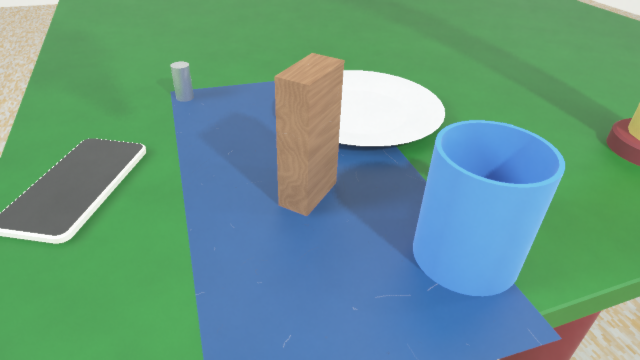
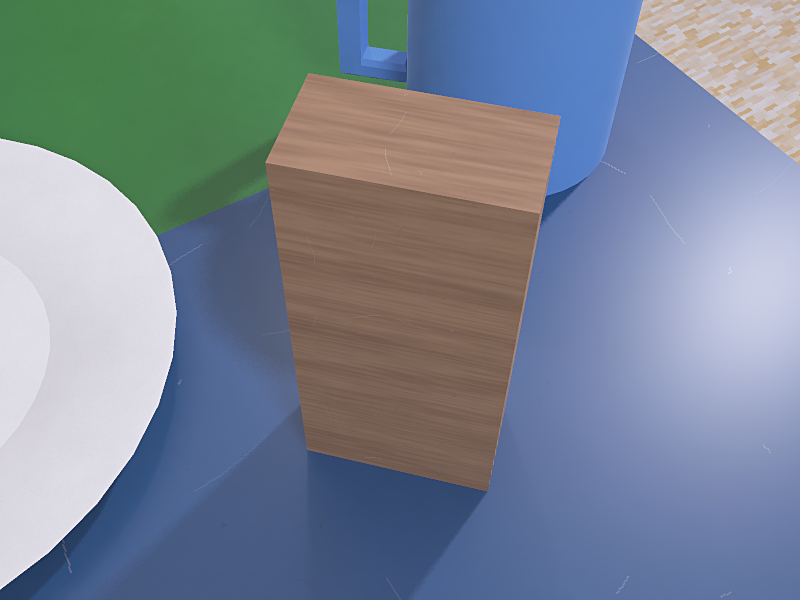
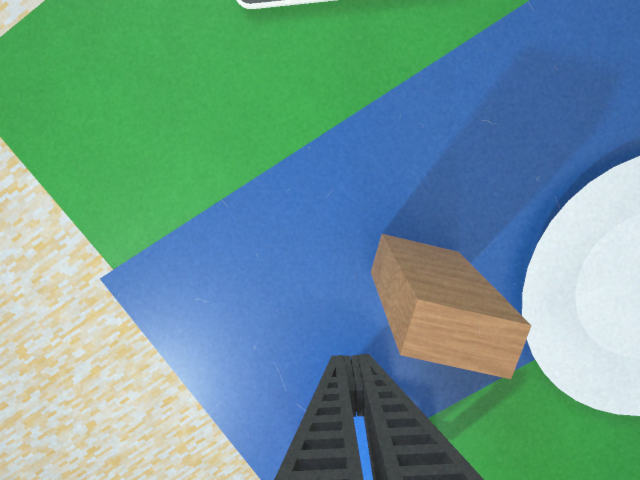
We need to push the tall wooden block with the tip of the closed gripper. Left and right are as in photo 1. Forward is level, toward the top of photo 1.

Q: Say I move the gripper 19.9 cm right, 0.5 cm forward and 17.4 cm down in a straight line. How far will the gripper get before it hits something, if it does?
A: About 17.2 cm
